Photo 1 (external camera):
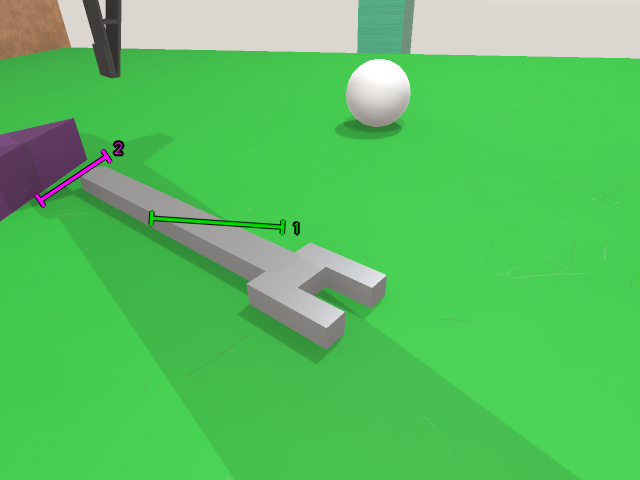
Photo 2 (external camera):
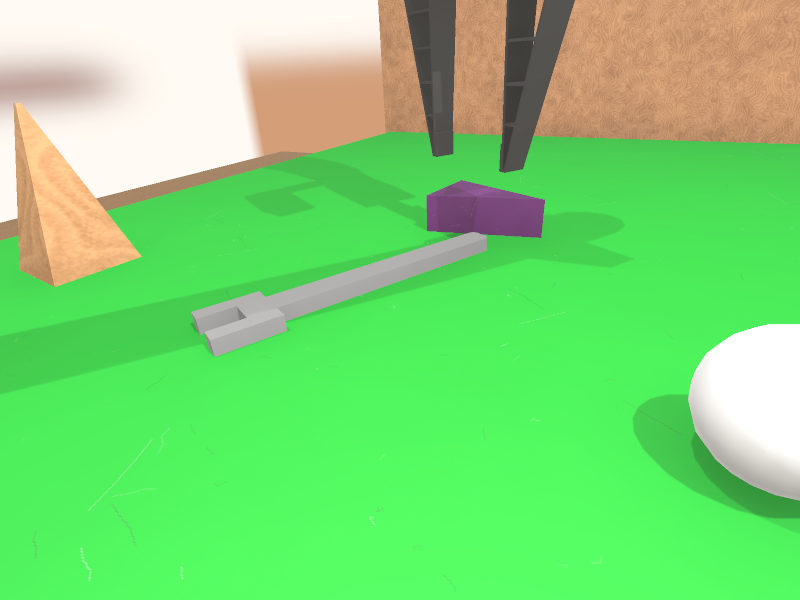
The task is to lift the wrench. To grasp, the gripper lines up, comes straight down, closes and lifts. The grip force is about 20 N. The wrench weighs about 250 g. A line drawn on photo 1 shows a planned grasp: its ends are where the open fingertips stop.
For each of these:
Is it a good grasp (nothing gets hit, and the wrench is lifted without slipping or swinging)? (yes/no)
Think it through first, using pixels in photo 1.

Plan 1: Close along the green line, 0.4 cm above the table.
Open fingertips: (151, 218) and (282, 227)
Way in: a finger hits the wrench at (147, 210).
Answer: no
